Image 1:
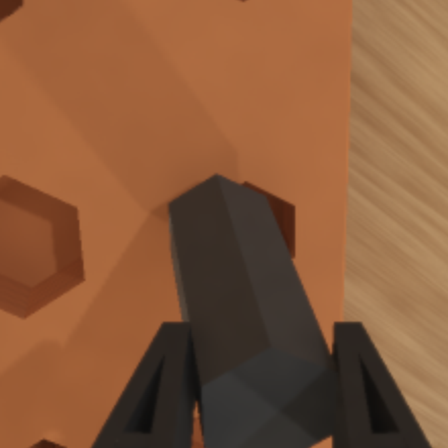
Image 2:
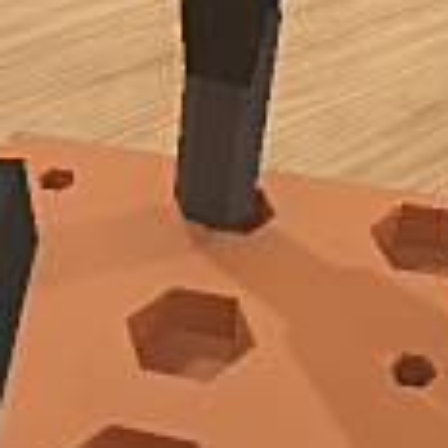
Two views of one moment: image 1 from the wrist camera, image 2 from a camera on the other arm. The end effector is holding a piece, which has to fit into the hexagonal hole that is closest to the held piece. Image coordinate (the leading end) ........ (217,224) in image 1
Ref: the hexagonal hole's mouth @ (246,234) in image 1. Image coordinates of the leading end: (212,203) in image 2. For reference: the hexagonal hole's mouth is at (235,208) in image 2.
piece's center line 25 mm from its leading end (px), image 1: (235,288)
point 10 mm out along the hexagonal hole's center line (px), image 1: (251,254)
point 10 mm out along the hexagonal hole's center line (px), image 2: (236,180)
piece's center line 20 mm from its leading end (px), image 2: (220,142)
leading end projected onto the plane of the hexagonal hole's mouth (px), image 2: (212,220)
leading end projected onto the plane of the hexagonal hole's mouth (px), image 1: (215,214)
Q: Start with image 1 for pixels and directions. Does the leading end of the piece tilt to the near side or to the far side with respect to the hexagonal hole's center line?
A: near side
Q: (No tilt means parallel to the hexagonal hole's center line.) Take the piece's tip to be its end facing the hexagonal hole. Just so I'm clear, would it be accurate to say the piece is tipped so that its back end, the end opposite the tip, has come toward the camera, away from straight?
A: No
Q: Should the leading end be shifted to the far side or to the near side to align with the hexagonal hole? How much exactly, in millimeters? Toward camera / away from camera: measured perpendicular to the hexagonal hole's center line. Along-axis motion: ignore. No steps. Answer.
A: 6 mm to the far side
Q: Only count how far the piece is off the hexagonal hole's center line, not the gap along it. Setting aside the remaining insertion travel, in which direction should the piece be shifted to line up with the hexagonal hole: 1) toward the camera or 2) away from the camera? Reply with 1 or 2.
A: 2
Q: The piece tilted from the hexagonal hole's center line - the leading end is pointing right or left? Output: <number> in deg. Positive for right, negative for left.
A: -2
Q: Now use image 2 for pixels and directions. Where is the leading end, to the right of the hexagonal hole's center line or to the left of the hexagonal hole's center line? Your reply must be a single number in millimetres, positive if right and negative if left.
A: -6
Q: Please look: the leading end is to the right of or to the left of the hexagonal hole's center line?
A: left
